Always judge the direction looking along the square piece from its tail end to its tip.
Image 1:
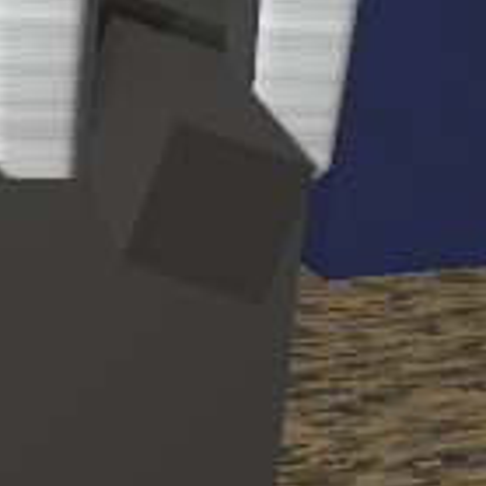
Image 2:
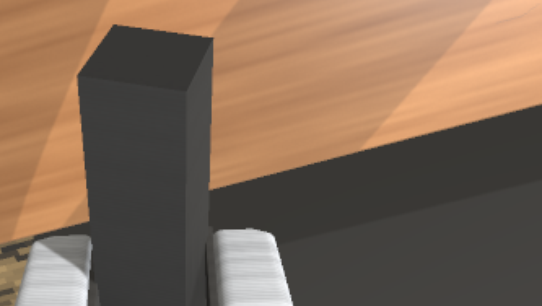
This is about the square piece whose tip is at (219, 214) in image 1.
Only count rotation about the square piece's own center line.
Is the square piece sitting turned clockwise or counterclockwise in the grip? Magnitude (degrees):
counterclockwise, 17°
